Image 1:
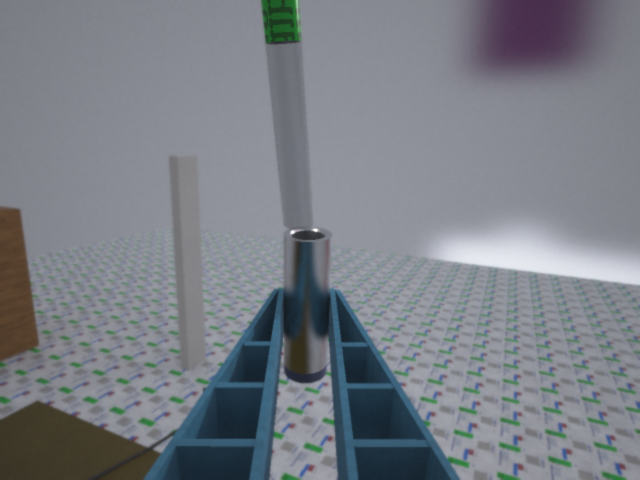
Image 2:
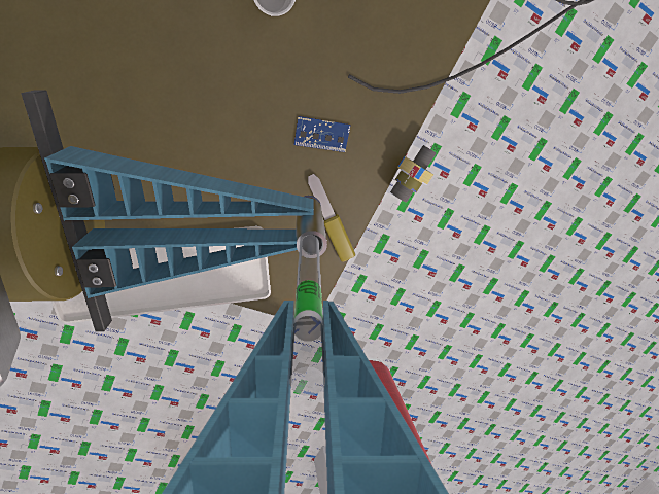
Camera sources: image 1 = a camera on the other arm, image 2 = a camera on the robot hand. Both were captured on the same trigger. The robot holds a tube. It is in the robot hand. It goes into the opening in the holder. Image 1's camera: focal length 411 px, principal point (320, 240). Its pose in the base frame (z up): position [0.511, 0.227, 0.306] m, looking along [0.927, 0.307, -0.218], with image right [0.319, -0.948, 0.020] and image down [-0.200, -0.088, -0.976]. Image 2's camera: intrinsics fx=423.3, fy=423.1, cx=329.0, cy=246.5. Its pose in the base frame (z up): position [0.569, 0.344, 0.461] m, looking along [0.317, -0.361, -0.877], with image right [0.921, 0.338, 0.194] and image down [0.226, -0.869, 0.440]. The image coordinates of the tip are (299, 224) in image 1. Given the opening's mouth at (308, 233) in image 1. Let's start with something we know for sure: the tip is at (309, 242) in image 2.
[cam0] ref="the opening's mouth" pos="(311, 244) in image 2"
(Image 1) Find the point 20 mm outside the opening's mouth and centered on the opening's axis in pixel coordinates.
(309, 167)
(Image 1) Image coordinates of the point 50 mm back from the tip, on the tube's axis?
(283, 37)
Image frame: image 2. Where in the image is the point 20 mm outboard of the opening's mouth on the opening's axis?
(313, 265)
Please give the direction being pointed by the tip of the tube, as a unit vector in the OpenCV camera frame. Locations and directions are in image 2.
[-0.04, -0.37, 0.93]
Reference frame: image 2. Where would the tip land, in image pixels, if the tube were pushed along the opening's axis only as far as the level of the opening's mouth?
(309, 239)
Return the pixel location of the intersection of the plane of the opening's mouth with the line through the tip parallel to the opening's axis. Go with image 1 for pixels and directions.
(298, 235)
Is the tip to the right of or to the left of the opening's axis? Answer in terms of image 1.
Left
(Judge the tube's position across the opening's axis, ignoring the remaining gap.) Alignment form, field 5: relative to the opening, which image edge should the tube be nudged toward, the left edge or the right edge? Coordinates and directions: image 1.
Right edge
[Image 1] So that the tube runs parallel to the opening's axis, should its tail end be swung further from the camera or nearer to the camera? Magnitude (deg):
Further, 2.0°
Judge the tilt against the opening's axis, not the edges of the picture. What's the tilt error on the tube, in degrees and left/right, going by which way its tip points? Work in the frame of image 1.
5.2° right
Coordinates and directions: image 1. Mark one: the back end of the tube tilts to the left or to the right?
left
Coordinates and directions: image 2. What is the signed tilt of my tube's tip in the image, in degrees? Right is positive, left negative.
1.7°
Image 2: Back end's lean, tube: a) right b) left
b
